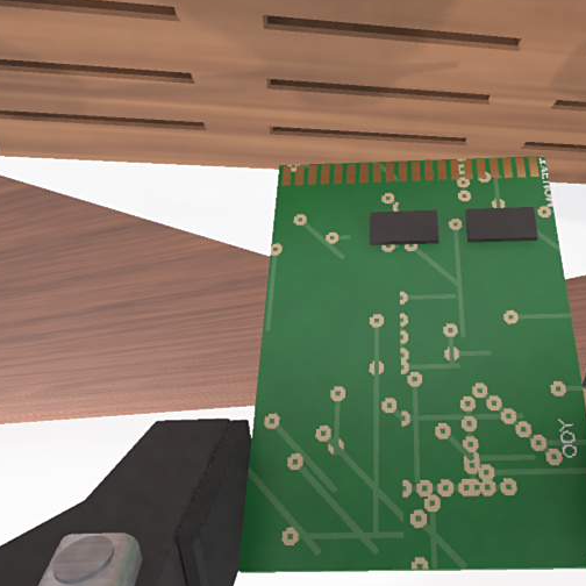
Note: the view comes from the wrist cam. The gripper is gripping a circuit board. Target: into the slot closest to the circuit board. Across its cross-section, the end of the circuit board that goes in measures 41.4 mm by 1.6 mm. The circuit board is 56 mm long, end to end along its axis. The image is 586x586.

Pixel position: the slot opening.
(398, 34)
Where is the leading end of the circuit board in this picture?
(411, 162)
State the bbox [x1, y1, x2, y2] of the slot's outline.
[266, 17, 522, 48]
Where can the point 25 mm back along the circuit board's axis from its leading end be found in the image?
(415, 310)
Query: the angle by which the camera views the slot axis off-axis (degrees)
50
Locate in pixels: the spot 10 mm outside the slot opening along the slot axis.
(400, 86)
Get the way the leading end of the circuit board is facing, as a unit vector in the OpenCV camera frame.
[-0.01, -0.88, 0.47]
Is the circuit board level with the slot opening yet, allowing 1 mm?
no
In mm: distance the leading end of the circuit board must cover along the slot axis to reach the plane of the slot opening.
21.4 mm
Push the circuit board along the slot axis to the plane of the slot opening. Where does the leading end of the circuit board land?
(405, 49)
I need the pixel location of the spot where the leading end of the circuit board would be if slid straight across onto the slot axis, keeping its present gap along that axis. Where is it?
(403, 151)
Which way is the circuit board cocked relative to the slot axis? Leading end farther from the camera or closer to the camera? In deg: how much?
9 degrees farther
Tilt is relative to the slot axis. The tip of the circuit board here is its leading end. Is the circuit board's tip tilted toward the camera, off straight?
No.
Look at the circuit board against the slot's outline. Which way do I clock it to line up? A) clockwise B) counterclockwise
A
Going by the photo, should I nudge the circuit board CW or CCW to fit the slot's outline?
Nudge it 12° CW.
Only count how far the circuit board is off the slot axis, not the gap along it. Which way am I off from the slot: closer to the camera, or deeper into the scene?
Deeper into the scene.
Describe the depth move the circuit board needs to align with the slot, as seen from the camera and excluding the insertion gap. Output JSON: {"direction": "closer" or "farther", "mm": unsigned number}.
{"direction": "closer", "mm": 3.8}
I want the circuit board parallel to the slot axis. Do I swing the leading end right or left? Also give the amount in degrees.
1 degree left
